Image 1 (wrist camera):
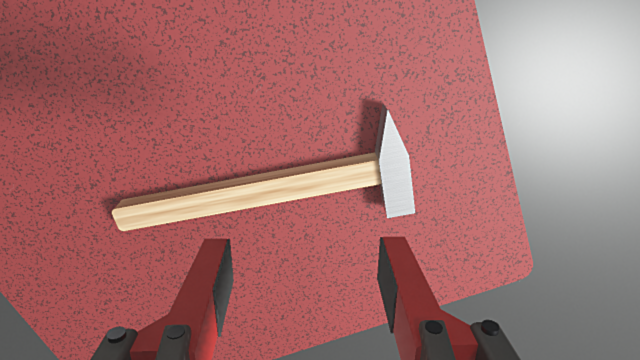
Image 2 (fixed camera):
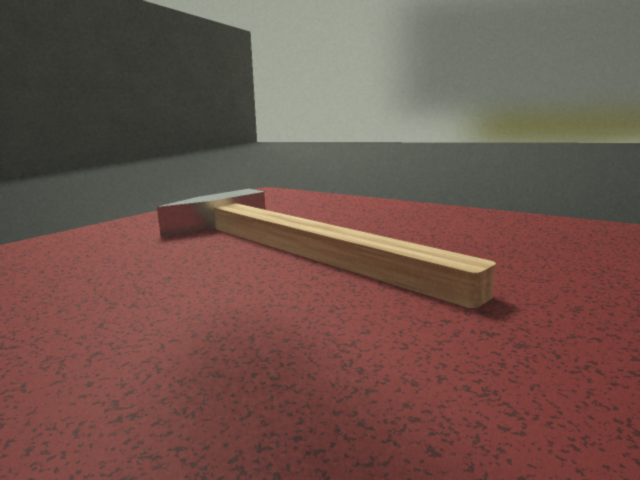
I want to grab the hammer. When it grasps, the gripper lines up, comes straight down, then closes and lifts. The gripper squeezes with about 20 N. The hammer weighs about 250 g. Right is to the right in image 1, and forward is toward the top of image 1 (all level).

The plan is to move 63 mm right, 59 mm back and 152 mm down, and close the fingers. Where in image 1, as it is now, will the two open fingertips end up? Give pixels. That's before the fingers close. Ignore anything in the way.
(352, 209) and (425, 208)

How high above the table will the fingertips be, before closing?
13 mm

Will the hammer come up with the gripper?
Yes.
